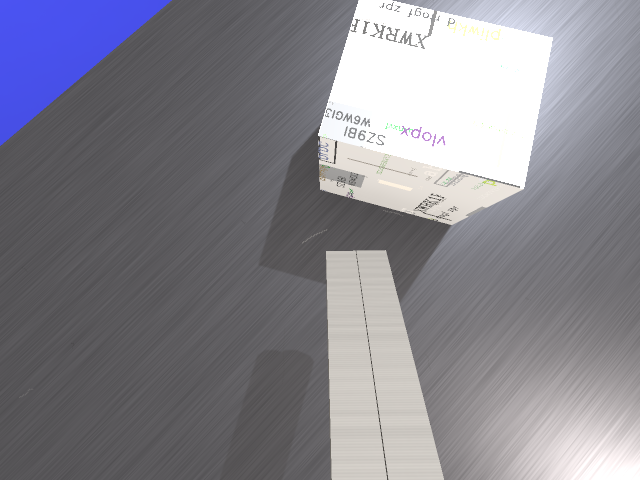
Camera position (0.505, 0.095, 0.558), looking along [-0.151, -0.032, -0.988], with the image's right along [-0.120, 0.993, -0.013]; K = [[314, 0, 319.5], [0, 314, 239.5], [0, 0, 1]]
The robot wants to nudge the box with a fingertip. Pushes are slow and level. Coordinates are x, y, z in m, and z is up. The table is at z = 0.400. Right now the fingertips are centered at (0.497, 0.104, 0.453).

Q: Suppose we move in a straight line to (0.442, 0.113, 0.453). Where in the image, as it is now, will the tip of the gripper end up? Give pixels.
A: (394, 119)

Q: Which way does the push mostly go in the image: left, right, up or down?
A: up

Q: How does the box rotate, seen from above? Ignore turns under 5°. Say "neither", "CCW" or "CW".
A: CW

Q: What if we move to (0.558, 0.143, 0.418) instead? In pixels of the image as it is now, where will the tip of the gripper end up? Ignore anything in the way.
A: (424, 434)

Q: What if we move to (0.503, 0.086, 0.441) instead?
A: (299, 280)

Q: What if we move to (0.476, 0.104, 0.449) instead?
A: (359, 209)
